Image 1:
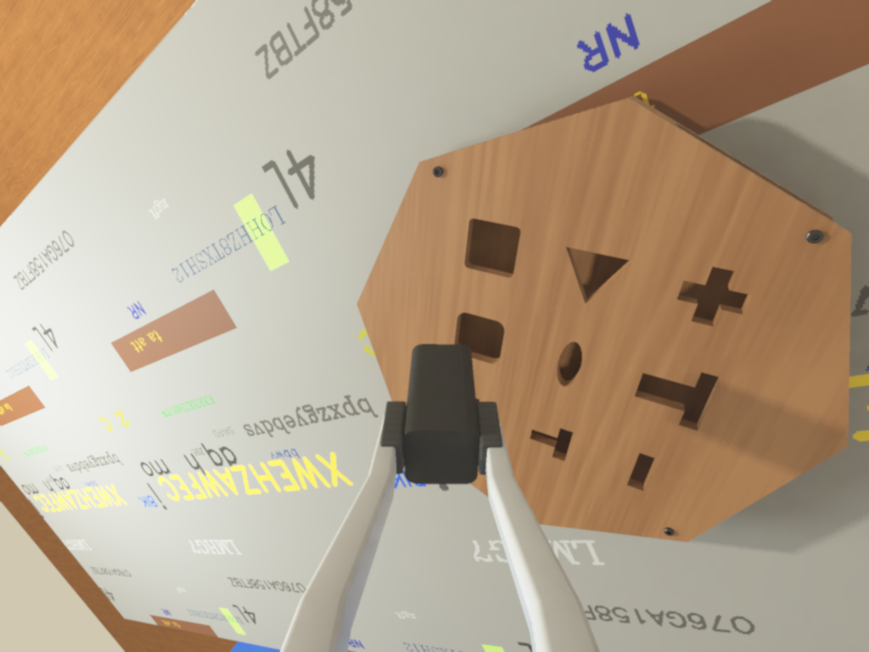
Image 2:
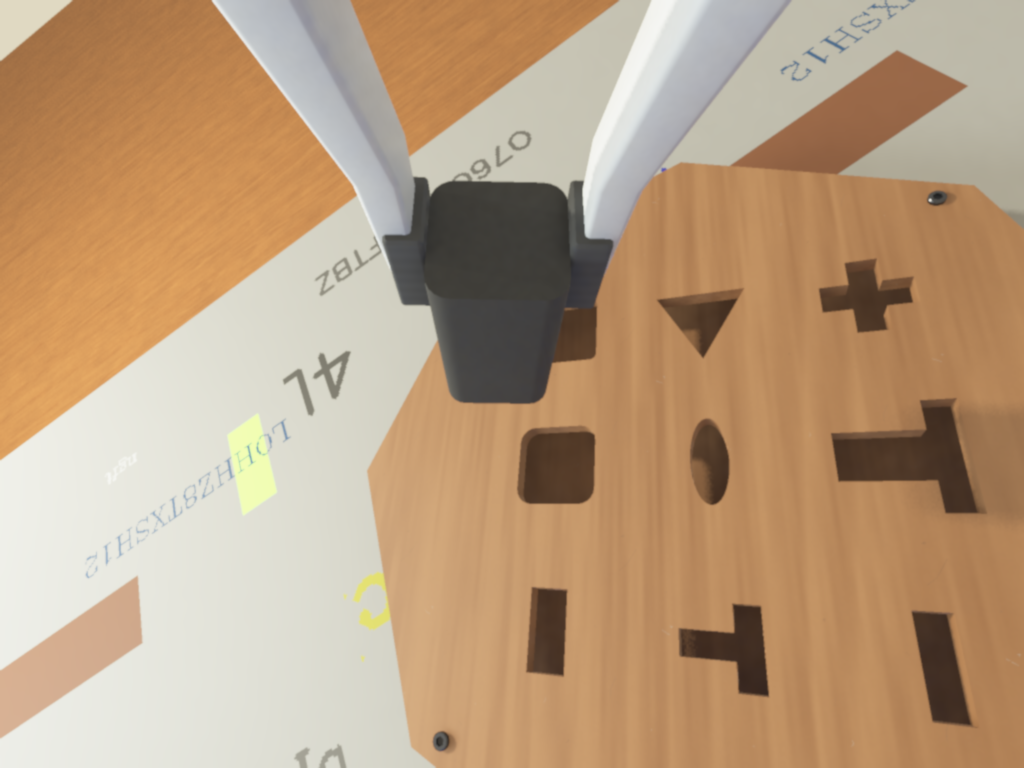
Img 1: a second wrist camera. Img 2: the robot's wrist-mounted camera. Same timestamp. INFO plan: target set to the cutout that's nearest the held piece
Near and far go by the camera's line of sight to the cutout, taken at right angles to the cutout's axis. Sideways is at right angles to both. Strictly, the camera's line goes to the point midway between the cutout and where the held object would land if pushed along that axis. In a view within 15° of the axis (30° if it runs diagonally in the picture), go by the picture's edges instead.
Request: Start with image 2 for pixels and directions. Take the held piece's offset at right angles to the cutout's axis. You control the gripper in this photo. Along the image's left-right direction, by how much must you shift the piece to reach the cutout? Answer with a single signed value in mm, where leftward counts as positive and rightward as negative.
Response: +1.6 mm
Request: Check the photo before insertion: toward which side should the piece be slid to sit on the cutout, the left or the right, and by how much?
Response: The left, 1.6 mm
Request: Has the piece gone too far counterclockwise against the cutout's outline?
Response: Yes
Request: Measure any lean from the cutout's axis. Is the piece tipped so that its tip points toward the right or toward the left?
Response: Its tip points toward the left.
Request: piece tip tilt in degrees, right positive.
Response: -23
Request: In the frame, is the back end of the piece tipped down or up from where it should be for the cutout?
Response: down
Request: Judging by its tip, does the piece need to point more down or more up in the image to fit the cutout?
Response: down
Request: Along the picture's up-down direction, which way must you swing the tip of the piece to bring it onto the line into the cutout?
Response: Downward
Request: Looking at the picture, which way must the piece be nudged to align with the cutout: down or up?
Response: Down
